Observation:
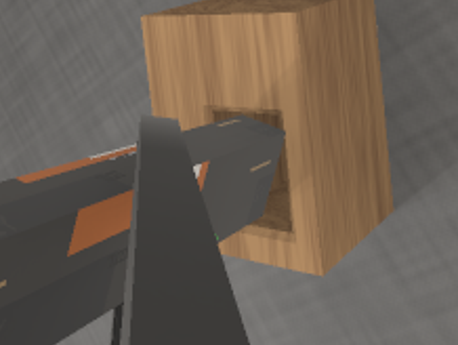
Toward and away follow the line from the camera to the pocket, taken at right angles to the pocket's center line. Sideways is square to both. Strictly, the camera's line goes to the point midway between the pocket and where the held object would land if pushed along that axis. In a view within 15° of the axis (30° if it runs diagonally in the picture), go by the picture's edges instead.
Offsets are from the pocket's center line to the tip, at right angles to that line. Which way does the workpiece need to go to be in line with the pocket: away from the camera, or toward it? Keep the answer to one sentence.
It needs to go away from the camera.
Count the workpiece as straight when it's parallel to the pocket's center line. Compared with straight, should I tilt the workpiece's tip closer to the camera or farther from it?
Closer to the camera.
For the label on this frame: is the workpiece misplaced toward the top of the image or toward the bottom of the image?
Top
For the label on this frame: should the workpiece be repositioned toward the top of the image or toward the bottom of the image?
Bottom
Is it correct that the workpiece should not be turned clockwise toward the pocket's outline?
Yes
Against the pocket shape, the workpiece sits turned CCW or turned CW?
CW
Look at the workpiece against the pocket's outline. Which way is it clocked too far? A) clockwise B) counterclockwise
A
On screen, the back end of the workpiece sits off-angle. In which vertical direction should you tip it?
Down
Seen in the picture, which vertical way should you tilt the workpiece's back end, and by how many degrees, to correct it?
Down, 3°
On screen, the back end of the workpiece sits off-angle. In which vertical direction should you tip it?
Down
